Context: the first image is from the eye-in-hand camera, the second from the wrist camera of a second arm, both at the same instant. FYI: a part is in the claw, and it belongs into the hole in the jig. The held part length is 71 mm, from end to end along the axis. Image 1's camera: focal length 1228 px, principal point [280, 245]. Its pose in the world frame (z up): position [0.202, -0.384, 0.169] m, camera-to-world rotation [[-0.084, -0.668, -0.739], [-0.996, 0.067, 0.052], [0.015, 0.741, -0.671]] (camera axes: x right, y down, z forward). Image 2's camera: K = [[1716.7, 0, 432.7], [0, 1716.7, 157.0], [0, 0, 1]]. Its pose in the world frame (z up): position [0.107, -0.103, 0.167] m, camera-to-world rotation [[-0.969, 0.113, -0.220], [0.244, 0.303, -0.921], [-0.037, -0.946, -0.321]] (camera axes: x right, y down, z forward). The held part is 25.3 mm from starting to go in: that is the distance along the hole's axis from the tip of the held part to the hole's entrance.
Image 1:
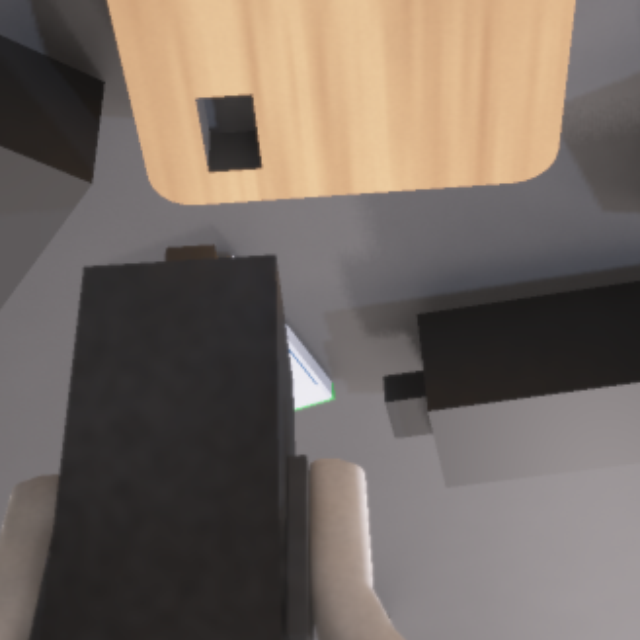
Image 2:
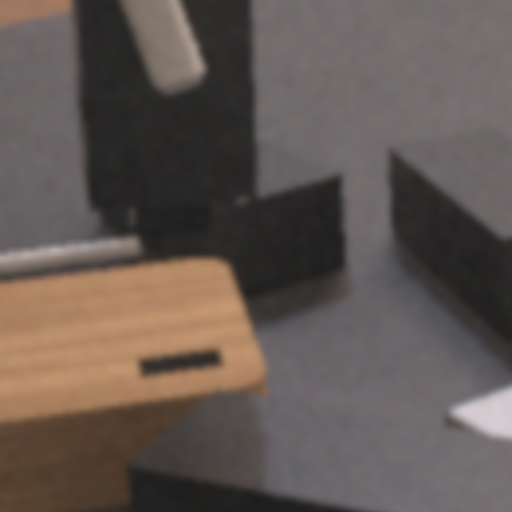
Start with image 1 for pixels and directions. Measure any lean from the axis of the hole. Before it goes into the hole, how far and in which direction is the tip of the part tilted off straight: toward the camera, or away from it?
2.2° toward the camera
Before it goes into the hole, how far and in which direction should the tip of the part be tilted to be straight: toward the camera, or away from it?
2.2° away from the camera
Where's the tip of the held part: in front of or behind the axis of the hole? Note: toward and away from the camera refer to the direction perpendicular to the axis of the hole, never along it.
behind
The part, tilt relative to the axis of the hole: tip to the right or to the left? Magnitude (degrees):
0.0 degrees
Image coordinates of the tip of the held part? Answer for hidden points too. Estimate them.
[197, 275]
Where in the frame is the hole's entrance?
[229, 134]
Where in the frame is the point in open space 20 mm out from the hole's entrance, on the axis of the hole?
[227, 241]
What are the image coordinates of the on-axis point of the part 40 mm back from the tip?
[185, 579]
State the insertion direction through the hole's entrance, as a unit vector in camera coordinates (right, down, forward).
[-0.01, -0.74, 0.67]
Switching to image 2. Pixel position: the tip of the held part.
[170, 229]
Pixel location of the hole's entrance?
[180, 362]
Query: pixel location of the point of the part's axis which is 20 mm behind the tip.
[164, 110]
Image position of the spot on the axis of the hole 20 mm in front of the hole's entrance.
[170, 251]
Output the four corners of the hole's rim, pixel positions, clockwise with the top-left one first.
[136, 358], [219, 347], [225, 366], [140, 378]
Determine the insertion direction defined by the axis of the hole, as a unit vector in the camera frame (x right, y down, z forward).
[0.04, 0.95, 0.32]
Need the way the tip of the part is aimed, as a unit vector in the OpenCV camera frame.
[0.00, 0.95, 0.32]
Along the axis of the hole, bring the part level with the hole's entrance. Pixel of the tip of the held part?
[183, 371]
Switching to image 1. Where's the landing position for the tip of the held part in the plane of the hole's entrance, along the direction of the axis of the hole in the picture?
[203, 136]
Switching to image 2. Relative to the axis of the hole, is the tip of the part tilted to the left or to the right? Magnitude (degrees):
left, 2.2 degrees
